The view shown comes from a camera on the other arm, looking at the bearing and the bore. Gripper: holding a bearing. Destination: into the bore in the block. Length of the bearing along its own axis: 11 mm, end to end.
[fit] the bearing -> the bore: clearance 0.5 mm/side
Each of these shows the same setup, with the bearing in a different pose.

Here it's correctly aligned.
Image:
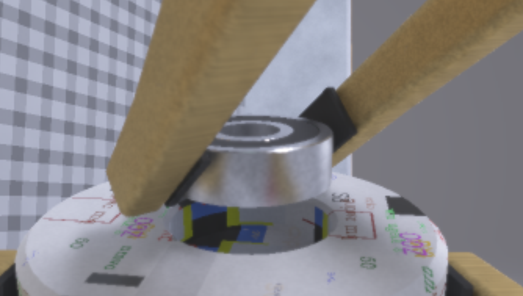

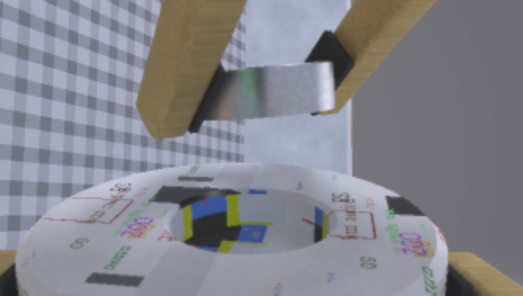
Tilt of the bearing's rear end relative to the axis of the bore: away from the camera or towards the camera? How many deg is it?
7° away
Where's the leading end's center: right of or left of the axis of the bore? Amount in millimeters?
2.9 mm right
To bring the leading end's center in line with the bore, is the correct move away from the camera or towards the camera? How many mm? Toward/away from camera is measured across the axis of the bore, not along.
17.4 mm towards
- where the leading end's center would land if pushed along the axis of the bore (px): (262, 189)

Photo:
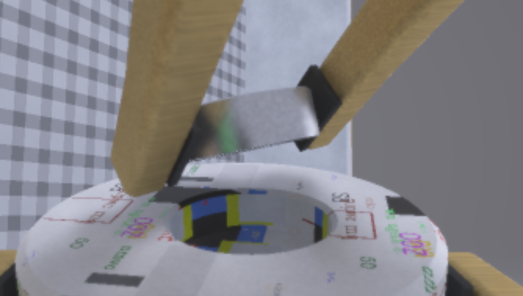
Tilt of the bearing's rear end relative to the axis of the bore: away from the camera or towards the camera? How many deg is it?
16° away
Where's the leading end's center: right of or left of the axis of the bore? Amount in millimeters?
1.0 mm left
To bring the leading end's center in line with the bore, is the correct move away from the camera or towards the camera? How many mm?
8.1 mm towards
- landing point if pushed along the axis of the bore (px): (245, 203)

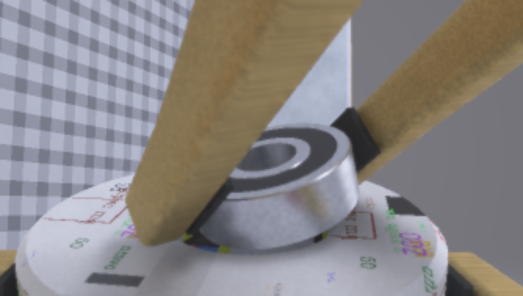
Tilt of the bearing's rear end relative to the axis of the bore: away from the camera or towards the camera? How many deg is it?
8° towards
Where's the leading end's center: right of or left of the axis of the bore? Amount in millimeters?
5.6 mm right
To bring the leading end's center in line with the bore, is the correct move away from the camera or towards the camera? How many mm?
3.0 mm away
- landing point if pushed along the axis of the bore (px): (276, 221)

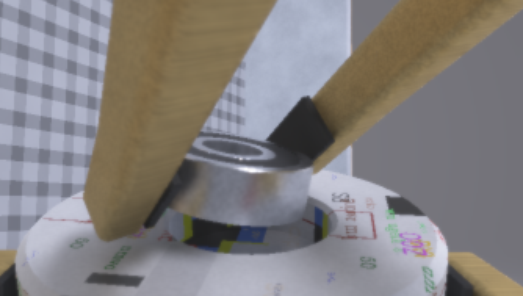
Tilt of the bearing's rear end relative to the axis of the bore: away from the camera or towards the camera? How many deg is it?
3° away
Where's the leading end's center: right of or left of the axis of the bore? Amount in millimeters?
5.4 mm left
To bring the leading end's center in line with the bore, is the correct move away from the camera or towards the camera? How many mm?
1.8 mm away
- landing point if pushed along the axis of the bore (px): (224, 219)

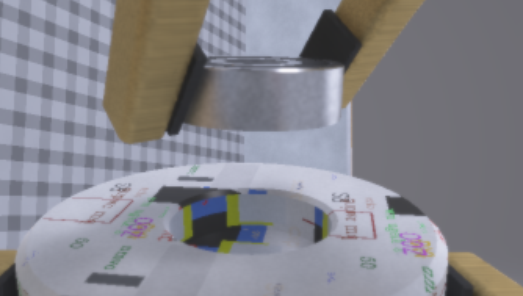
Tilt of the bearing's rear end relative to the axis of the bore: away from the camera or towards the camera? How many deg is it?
1° away
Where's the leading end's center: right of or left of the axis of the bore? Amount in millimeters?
1.1 mm right
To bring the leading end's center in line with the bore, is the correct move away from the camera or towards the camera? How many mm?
2.3 mm away
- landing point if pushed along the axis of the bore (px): (255, 220)
